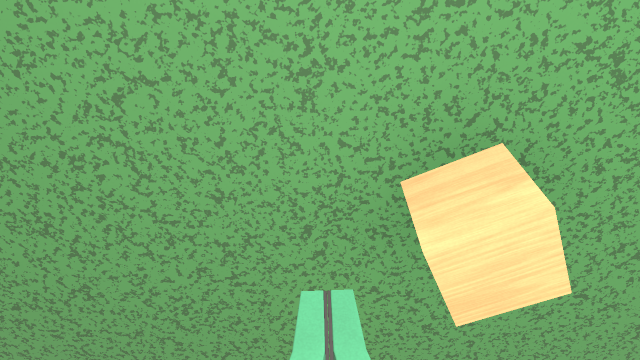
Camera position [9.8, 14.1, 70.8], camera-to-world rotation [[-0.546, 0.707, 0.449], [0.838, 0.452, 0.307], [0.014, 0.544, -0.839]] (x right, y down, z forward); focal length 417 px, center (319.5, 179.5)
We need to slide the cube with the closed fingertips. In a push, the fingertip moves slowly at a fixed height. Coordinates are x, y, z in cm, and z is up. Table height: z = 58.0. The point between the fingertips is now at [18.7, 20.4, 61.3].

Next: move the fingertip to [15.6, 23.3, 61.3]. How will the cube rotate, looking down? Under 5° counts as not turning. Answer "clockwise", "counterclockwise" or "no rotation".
no rotation
